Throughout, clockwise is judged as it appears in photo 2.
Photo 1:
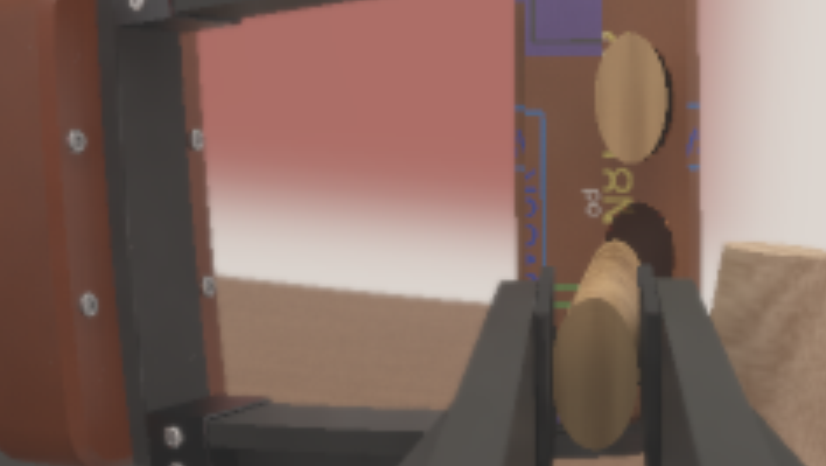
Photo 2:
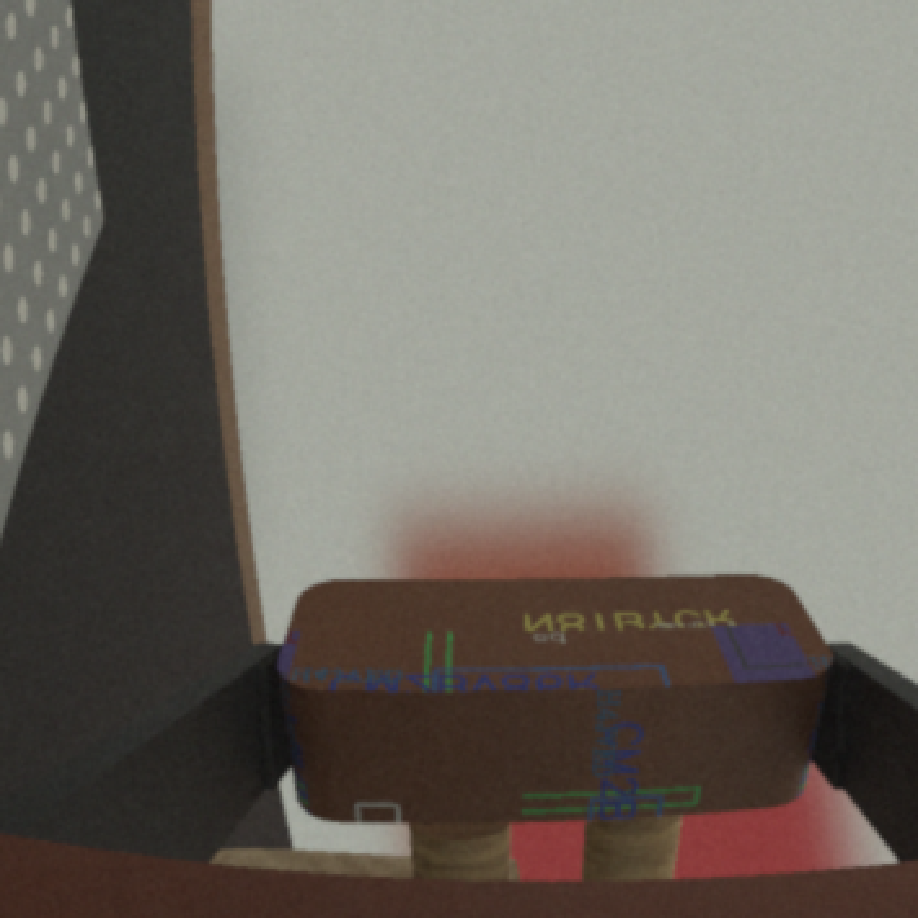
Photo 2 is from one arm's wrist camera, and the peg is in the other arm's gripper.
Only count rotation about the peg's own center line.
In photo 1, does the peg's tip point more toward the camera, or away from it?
Away
